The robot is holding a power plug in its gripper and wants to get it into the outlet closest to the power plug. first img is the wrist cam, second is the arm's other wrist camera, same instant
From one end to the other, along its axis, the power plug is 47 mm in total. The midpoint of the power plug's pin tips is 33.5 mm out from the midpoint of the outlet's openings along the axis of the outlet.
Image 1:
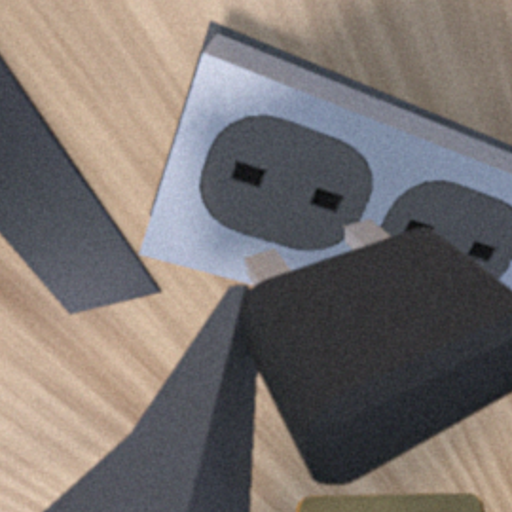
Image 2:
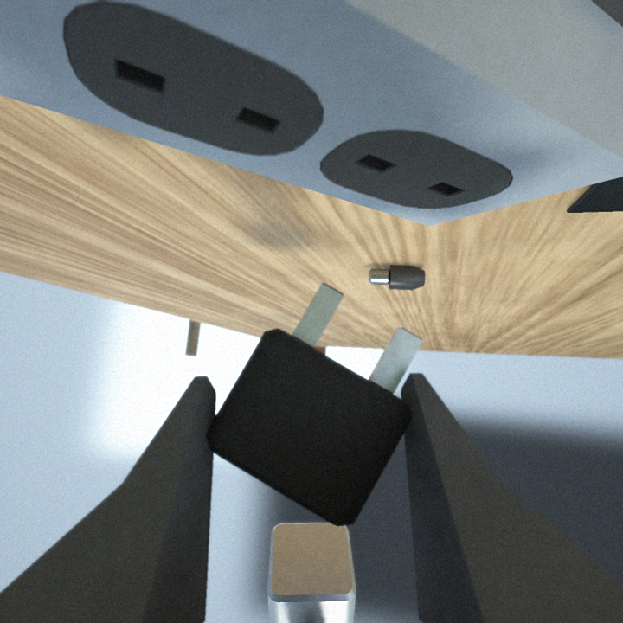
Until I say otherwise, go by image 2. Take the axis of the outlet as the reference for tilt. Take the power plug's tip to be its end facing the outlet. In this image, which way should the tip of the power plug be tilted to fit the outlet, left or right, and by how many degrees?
Left, 22 degrees
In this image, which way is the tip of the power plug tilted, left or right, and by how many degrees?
Right, 22 degrees
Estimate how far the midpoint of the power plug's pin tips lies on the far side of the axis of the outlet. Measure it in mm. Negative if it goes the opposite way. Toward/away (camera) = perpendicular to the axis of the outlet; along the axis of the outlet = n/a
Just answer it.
1.9
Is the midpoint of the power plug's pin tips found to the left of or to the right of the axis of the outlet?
left
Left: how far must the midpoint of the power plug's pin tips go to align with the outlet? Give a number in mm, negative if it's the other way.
-5.9
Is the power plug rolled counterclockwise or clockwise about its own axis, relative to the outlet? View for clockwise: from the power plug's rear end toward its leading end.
counterclockwise
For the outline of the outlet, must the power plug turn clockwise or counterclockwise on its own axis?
clockwise
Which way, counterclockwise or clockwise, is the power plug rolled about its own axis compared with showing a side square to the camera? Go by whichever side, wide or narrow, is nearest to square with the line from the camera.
clockwise
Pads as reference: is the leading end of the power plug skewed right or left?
right
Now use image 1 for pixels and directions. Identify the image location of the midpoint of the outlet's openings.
(288, 187)
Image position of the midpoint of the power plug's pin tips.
(310, 243)
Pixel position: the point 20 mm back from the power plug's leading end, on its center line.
(355, 295)
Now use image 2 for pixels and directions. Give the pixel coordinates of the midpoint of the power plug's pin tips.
(371, 310)
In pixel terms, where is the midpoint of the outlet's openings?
(412, 177)
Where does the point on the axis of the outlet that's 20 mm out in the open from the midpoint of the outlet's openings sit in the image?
(402, 257)
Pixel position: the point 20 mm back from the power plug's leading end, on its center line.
(331, 380)
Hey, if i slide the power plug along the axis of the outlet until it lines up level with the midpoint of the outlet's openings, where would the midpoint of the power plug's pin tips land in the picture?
(387, 179)
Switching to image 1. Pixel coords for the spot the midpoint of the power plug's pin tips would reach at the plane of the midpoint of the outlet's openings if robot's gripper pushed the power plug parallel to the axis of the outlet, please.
(307, 176)
